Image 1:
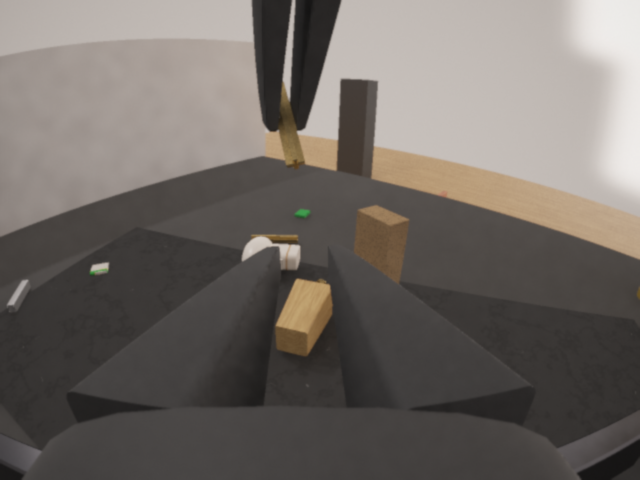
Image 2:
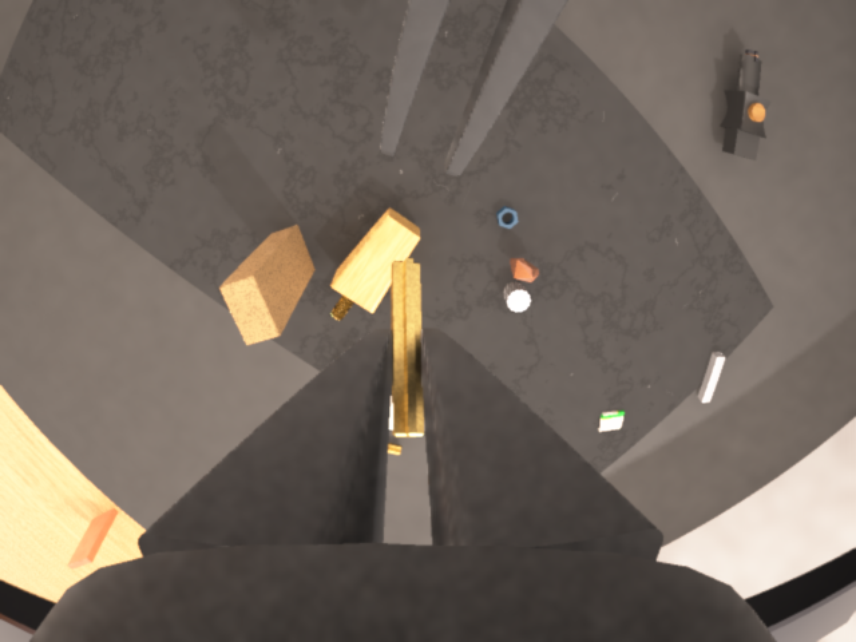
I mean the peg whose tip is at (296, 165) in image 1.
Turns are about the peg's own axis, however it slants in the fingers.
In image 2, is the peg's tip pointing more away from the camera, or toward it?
away
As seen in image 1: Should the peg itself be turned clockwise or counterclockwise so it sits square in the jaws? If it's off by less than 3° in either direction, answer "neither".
clockwise
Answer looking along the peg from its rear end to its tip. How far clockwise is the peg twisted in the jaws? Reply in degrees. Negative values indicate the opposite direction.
17
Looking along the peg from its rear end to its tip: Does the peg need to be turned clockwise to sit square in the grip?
no
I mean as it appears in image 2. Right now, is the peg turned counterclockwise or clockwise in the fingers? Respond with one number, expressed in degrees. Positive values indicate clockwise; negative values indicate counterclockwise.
17
